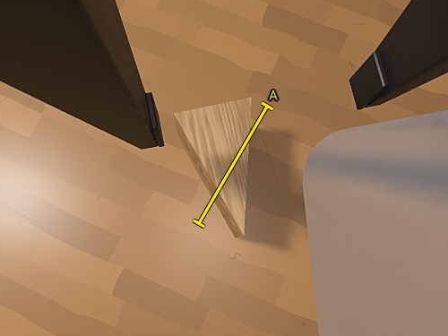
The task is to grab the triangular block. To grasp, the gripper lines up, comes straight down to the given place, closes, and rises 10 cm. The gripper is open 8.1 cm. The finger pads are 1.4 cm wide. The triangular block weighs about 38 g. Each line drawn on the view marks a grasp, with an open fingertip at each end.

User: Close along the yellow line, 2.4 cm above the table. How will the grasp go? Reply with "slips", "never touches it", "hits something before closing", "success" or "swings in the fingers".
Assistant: success
